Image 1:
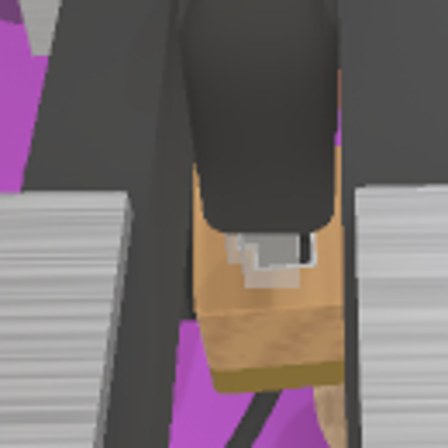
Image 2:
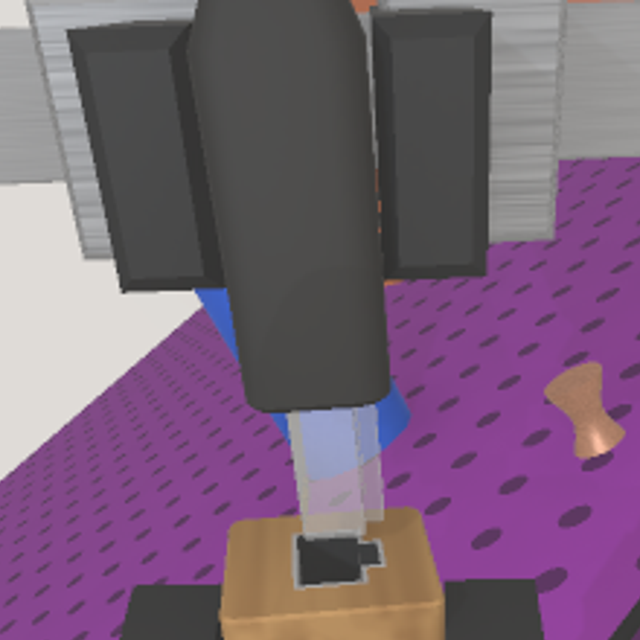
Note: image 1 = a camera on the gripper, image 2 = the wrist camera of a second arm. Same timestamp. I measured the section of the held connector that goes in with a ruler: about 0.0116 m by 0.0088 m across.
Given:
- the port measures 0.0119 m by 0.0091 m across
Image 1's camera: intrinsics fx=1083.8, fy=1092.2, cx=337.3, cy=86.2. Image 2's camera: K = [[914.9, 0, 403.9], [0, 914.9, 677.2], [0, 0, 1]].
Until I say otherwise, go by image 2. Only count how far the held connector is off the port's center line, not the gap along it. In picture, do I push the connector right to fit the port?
No
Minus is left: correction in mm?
-1 mm
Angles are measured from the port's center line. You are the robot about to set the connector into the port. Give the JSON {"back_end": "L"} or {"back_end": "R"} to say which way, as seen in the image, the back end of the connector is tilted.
{"back_end": "L"}
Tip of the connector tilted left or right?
Right
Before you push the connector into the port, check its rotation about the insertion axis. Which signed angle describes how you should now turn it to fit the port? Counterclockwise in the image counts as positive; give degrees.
+4°
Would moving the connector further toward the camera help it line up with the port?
Yes
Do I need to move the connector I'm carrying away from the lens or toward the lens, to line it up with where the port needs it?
I need to move it toward the lens.
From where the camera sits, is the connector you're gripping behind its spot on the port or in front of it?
Behind
